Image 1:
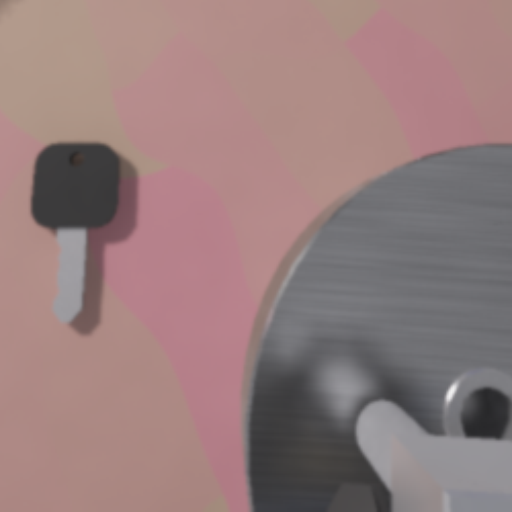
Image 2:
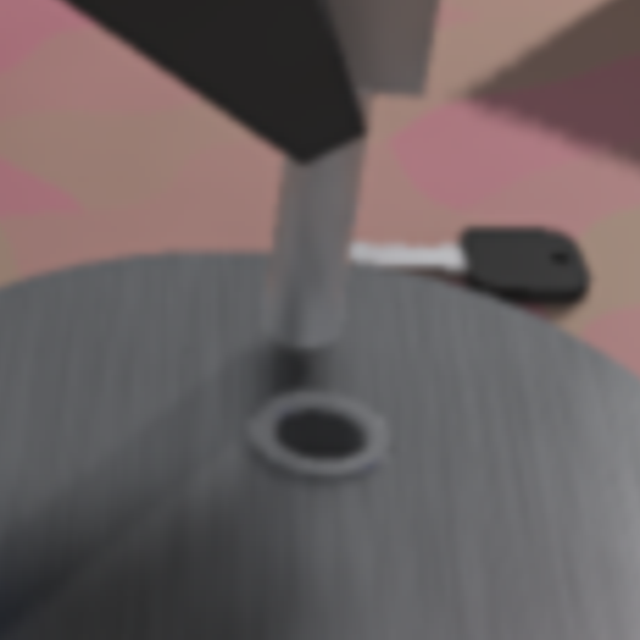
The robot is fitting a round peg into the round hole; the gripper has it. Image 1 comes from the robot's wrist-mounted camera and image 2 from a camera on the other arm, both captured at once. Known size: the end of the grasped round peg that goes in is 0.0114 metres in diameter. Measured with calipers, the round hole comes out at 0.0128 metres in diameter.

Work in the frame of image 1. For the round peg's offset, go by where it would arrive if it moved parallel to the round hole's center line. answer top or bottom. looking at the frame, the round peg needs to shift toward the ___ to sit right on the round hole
top

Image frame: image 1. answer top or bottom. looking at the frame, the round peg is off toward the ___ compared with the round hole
bottom
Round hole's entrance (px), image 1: (492, 422)
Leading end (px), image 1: (383, 432)
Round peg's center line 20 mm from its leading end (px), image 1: (415, 467)
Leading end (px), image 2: (300, 325)
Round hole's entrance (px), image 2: (320, 430)
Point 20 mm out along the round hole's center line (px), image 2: (338, 308)
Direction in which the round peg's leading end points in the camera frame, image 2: [-0.10, 0.77, 0.63]
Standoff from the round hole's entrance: 2.3 mm
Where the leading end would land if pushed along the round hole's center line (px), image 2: (299, 338)
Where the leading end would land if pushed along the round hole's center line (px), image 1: (380, 428)
